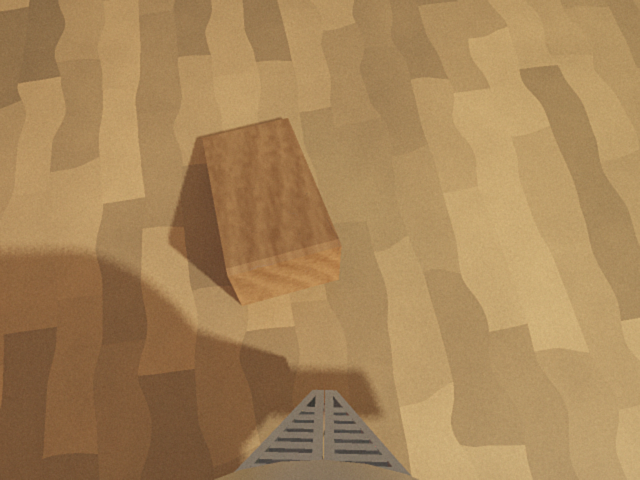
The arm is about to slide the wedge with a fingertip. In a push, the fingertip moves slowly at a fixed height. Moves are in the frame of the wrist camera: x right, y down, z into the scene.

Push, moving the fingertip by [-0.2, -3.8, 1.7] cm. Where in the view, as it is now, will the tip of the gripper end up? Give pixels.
[316, 238]

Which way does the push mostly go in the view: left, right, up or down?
up

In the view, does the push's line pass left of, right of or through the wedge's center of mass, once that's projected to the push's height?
Right of it

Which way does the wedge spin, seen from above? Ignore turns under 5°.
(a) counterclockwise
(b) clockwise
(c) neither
a
